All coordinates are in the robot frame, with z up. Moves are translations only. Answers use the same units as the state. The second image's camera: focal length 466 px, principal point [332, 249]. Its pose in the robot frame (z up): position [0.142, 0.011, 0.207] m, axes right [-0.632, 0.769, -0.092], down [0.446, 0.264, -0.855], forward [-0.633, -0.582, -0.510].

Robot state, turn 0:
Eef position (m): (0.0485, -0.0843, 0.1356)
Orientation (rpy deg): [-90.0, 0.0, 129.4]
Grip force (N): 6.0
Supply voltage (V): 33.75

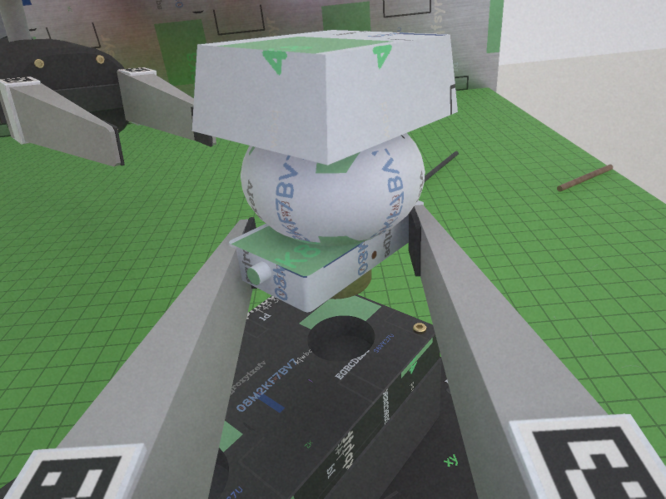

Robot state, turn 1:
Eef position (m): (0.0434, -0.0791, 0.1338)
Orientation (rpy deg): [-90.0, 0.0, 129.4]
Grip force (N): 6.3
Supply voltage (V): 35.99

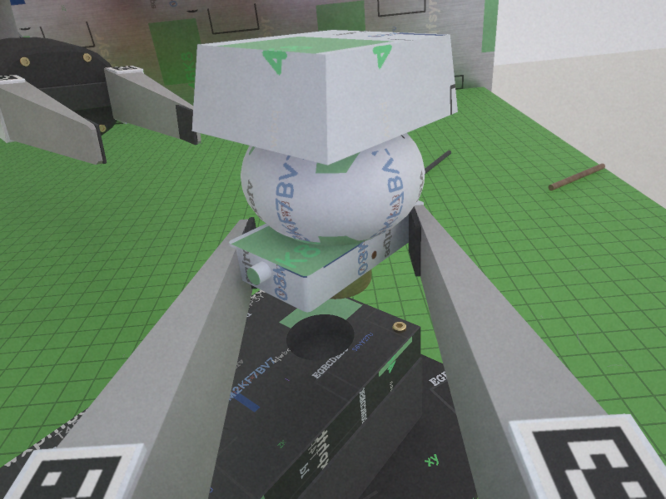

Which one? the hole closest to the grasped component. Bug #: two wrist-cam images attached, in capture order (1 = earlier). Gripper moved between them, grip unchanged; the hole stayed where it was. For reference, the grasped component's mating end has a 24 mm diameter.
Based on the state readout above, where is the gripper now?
(0.0434, -0.0791, 0.1338)
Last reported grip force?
6.3 N
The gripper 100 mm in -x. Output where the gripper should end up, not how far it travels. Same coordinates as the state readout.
(-0.0566, -0.0791, 0.1338)
